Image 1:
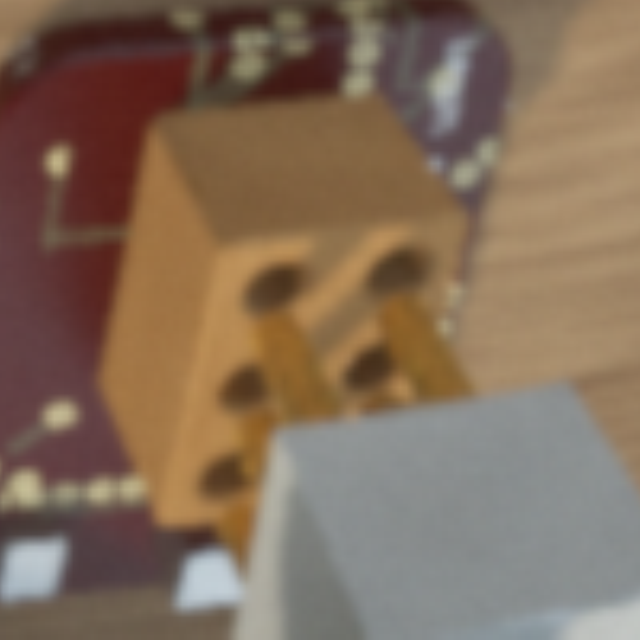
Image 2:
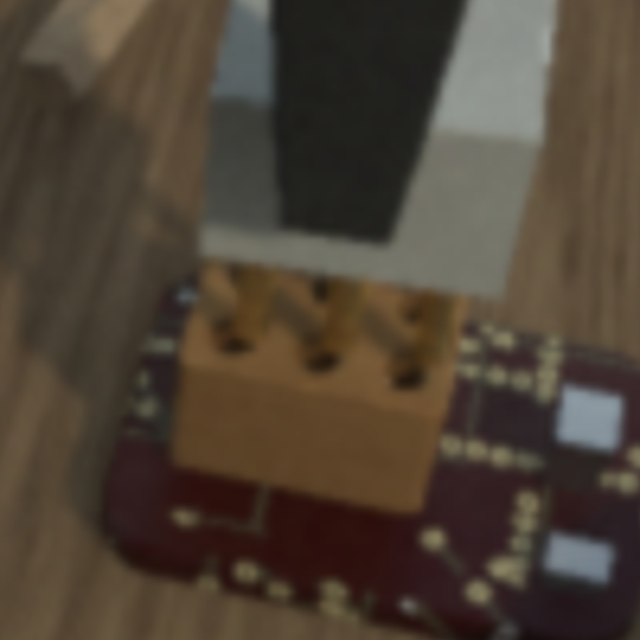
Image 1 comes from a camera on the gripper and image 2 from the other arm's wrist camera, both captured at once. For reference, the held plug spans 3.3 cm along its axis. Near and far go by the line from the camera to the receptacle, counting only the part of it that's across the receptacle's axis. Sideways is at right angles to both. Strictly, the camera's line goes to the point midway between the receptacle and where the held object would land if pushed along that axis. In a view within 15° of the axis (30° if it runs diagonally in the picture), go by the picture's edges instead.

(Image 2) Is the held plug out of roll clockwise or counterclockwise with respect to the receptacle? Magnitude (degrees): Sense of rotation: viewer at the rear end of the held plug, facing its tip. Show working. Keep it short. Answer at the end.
Across its tip, its midline runs from [246, 292] to [445, 322]
Matched to the receptacle, that would run from [247, 288] to [445, 326]
So it's rolled about 3° counterclockwise
Answer: counterclockwise, 3°
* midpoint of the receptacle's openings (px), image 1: [315, 379]
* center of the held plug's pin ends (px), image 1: [320, 420]
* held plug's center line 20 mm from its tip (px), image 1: [417, 624]
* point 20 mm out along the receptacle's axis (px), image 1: [429, 581]
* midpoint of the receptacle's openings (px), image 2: [326, 320]
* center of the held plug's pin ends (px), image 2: [345, 307]
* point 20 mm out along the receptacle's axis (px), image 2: [354, 162]
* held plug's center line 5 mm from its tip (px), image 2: [351, 272]
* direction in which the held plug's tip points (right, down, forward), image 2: [-0.01, 0.54, 0.84]
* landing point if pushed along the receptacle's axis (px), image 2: [342, 324]
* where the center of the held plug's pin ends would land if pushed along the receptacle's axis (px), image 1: [308, 398]
